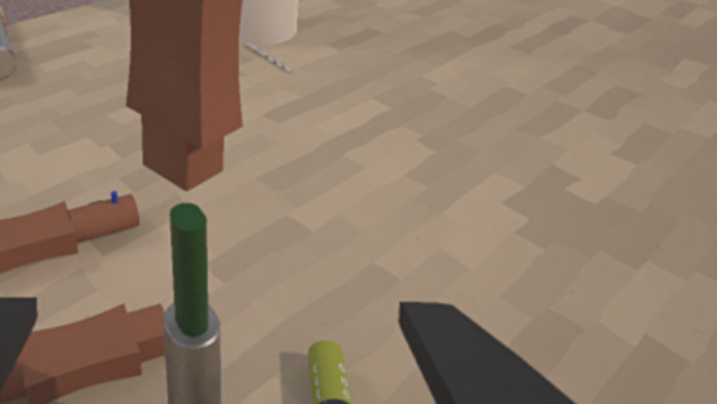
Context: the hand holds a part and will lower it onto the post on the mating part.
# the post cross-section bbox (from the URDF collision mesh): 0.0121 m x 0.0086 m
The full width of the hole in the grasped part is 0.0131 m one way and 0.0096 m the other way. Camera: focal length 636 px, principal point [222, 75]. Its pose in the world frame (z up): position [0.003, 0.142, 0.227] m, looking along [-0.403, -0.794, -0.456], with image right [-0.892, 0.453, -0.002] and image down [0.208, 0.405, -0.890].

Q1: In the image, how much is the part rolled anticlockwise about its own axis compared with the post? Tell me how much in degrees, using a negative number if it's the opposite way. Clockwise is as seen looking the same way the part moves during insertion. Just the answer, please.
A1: 19.7

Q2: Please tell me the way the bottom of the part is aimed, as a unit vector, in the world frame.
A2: [0.04, 0.00, -1.00]

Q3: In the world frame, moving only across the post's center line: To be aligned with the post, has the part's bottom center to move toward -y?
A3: Yes

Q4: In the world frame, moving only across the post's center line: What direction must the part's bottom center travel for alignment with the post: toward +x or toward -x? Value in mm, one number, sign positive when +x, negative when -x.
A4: -2

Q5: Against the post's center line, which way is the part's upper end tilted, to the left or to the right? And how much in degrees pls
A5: Right, 2.1 degrees

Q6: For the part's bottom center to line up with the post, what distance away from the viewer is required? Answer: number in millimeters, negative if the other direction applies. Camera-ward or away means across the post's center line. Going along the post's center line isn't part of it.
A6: 3

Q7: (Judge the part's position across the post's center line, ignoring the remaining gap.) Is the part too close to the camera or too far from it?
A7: Too close
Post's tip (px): [188, 216]
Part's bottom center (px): [182, 167]
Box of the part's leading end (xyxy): [140, 145, 224, 193]
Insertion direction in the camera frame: [0.00, 0.89, 0.46]
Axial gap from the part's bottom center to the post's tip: 18 mm
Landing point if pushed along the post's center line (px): [184, 223]
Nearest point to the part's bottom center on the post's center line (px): [186, 161]
